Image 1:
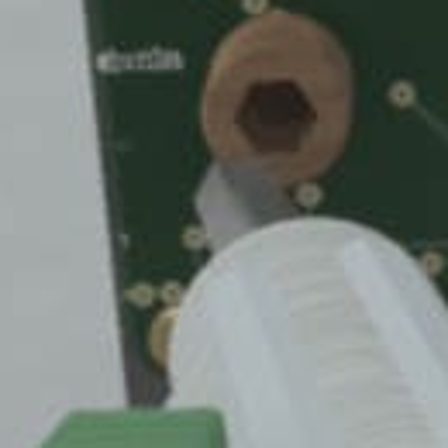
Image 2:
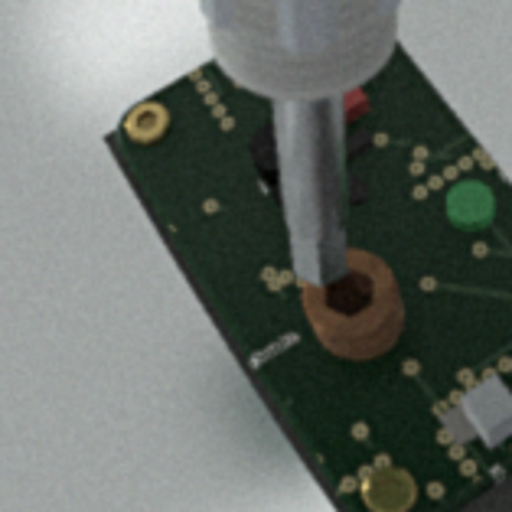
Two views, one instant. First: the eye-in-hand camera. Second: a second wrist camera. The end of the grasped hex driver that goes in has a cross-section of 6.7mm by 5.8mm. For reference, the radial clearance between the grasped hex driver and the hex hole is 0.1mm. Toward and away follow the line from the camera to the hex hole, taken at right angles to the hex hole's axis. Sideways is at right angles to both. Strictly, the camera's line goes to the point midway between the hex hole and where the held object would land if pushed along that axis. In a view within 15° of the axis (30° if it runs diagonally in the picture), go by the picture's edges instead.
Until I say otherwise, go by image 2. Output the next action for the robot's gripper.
Swing the grasped hex driver's tail end 9 degrees left and 6 degrees closer to the camera, pivoting on its leading end. Shift the grasped hex driver 1.7 mm right and 1.6 mm farther from the camera. Then push it straight in.
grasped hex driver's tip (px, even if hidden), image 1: (238, 195)
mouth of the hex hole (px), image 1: (275, 117)
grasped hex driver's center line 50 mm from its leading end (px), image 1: (335, 414)
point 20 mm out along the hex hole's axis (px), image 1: (260, 200)
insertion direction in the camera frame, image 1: [0.03, -0.46, 0.89]
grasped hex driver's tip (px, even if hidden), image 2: (321, 263)
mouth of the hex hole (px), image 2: (349, 292)
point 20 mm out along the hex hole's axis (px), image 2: (323, 227)
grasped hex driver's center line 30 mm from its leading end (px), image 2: (307, 94)
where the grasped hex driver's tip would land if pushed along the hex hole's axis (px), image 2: (340, 308)
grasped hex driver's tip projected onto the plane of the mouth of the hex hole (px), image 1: (251, 133)
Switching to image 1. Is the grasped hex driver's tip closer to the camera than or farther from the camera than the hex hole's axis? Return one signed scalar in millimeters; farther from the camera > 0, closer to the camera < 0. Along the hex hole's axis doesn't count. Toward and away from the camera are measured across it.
1.7
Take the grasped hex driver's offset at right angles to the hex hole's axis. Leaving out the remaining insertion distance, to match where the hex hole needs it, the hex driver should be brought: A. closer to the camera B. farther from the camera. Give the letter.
A
